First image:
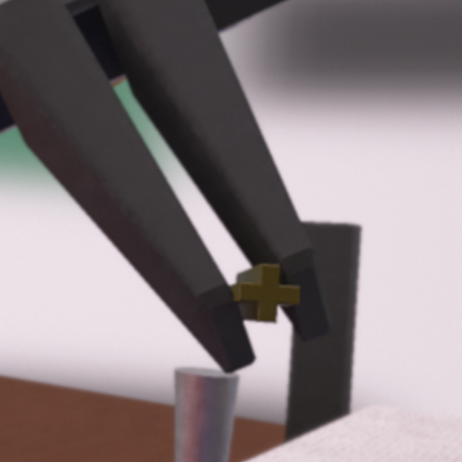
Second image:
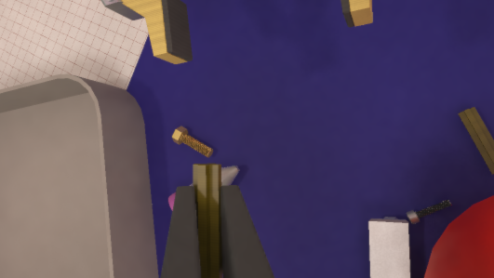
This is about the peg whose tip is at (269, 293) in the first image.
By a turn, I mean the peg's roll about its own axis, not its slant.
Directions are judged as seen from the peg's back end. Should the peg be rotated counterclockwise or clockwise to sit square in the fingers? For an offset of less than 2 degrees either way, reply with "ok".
Clockwise

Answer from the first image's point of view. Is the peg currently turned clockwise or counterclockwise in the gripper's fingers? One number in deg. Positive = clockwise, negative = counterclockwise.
28

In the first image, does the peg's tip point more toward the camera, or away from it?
Toward
